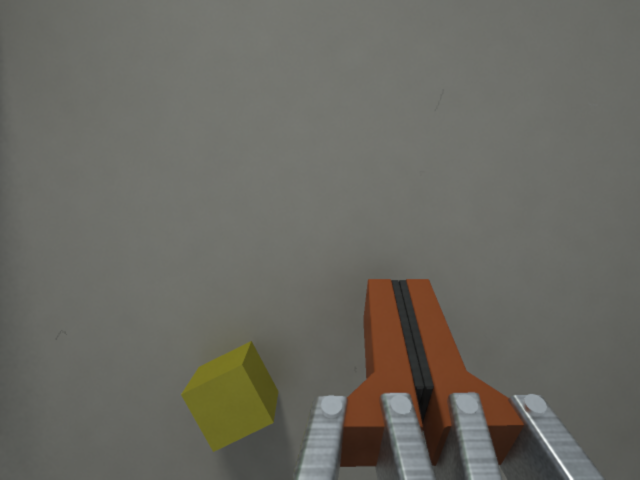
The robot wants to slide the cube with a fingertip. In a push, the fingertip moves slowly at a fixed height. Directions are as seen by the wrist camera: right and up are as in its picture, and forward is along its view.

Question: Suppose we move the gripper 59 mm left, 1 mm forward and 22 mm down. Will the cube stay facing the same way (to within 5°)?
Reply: No.

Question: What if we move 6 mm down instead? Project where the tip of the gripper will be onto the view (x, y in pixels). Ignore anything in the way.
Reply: [394, 320]

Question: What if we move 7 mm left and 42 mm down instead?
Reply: [372, 432]

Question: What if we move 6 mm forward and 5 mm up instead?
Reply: [391, 284]

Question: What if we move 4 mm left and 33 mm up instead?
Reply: [383, 195]

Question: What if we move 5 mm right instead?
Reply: [409, 300]
